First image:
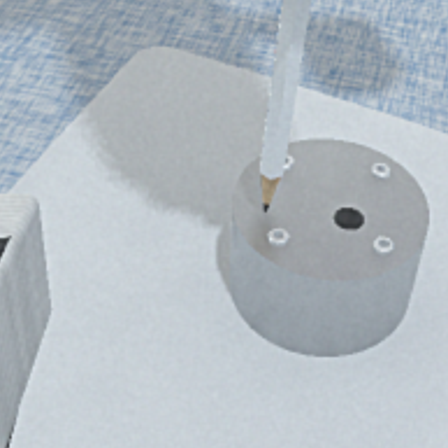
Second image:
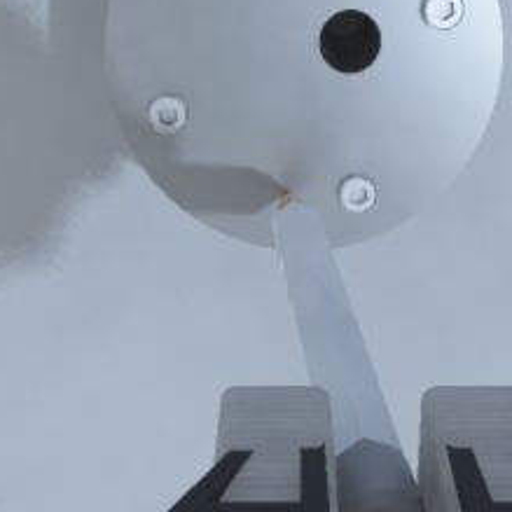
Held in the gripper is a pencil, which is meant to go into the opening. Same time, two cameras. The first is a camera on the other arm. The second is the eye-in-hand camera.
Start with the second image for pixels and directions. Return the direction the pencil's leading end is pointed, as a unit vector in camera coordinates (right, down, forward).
[-0.08, -0.43, 0.90]

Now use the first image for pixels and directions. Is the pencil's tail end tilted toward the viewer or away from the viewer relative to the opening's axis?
Toward

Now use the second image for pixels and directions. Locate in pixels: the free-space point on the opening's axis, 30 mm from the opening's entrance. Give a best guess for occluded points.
[360, 85]

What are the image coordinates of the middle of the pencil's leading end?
[286, 192]

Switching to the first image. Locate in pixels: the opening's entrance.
[349, 218]

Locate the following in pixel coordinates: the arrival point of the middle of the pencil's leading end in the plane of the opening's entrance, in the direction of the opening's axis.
[265, 212]

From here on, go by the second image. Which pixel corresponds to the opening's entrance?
[350, 41]

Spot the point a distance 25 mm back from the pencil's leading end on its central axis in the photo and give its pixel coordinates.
[300, 240]

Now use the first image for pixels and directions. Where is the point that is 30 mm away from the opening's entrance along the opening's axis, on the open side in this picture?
[361, 140]

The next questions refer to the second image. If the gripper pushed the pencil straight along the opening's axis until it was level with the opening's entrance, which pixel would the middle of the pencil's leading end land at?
[286, 192]

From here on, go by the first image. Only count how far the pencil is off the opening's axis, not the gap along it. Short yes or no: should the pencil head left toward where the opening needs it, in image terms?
No

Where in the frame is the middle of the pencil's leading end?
[265, 211]

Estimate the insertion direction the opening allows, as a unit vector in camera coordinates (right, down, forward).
[-0.04, 0.69, 0.72]

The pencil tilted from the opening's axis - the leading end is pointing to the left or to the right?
Left

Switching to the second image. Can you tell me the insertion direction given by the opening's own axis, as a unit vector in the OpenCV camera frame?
[0.00, -0.45, 0.89]

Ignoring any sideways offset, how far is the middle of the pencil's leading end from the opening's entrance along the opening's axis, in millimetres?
0 mm

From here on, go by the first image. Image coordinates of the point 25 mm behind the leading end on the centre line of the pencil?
[274, 151]
